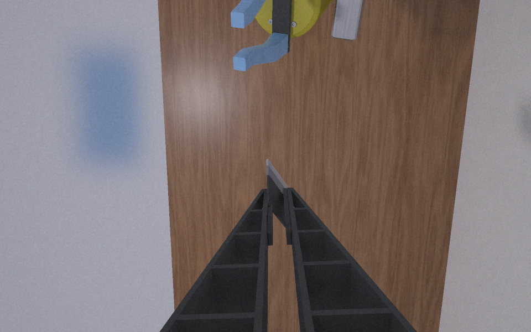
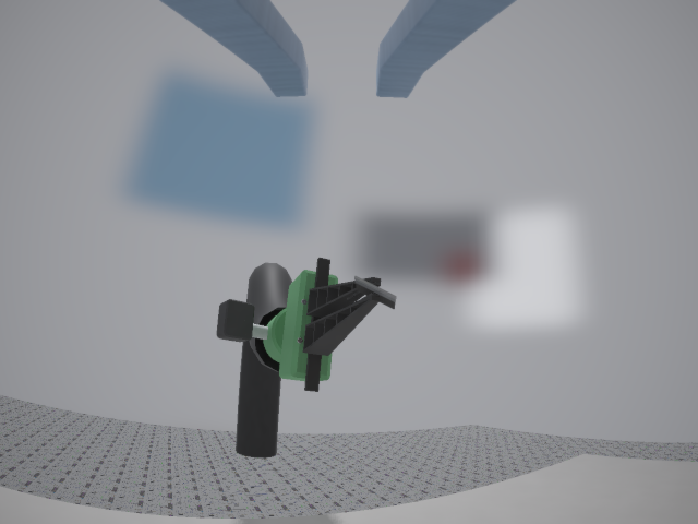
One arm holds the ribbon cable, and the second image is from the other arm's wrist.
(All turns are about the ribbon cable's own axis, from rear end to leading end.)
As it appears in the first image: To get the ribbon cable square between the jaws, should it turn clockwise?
yes

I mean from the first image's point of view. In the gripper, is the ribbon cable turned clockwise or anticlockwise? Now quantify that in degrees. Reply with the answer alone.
24.9 degrees anticlockwise

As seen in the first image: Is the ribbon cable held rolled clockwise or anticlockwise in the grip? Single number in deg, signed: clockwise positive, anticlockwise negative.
-24.9

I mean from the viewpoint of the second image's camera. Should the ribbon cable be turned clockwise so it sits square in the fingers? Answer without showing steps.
no

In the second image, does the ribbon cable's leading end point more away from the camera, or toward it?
toward
